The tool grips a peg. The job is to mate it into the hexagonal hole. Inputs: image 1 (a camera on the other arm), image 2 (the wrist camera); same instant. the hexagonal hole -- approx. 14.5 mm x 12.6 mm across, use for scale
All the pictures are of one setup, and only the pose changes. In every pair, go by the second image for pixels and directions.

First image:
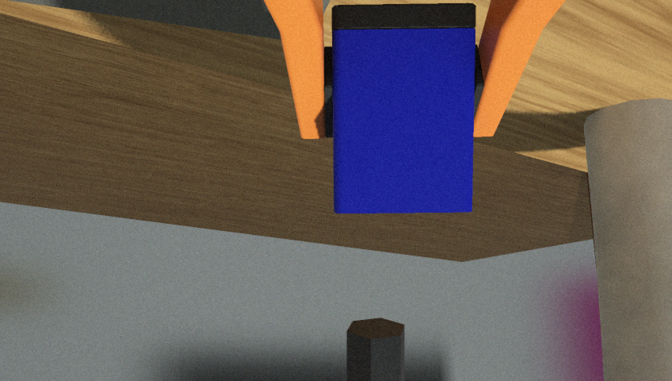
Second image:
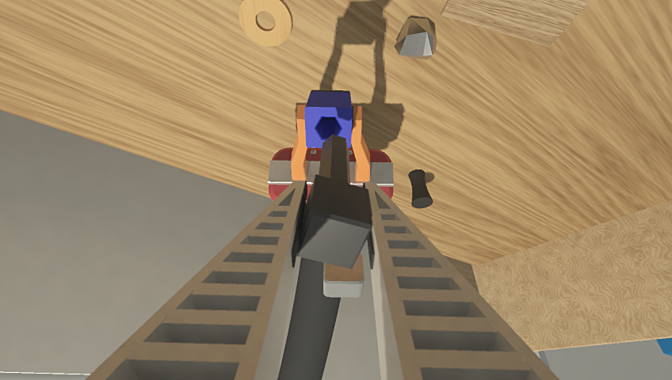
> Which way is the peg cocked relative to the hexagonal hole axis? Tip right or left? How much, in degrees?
0°
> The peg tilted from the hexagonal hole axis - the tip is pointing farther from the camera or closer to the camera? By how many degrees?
0°

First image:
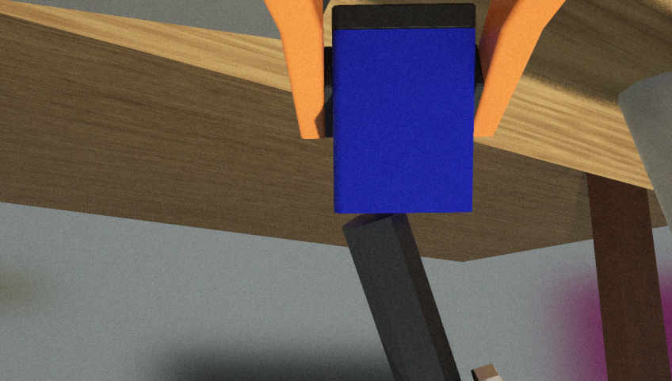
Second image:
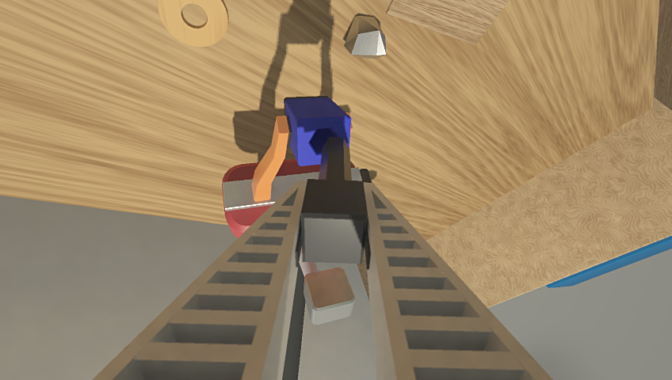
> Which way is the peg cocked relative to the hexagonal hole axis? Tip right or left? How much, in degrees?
Right, 18°

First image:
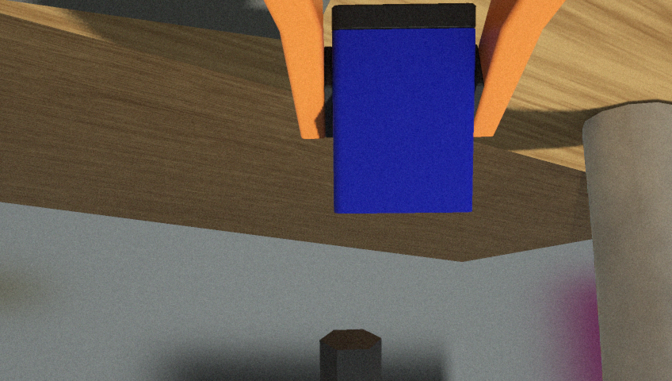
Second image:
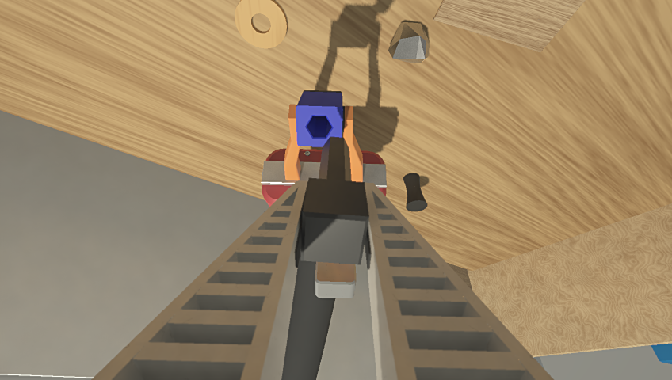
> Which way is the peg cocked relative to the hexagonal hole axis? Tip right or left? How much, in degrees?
0°
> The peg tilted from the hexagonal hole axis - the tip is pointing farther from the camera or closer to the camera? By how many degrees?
0°
